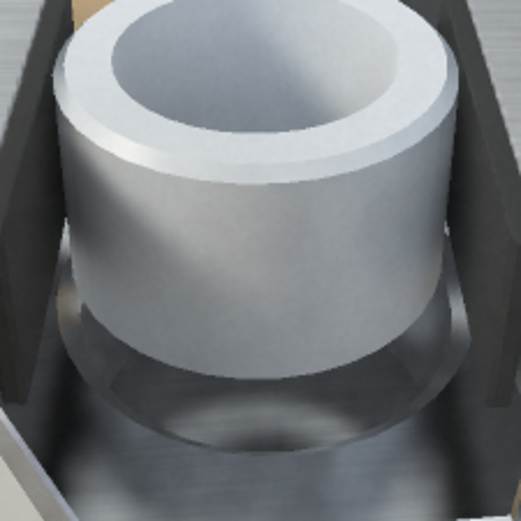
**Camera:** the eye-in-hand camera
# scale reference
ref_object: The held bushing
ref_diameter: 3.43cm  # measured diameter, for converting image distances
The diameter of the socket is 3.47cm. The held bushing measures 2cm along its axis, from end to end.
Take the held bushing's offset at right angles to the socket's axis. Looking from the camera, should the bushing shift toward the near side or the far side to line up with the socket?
Near side
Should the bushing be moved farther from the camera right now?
No
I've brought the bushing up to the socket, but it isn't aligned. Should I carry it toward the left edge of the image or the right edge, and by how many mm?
The right edge, 0.9 mm
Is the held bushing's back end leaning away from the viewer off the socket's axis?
yes
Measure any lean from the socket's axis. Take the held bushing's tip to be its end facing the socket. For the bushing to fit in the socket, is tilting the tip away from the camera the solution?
Yes
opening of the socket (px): (265, 285)
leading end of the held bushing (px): (255, 242)
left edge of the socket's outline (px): (80, 283)
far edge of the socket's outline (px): (265, 170)
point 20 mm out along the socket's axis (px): (266, 109)
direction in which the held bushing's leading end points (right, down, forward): [0.01, 0.87, 0.49]
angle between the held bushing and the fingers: 92°
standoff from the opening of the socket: 3.4 mm
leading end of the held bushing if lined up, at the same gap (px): (265, 257)
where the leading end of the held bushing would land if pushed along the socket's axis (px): (255, 269)
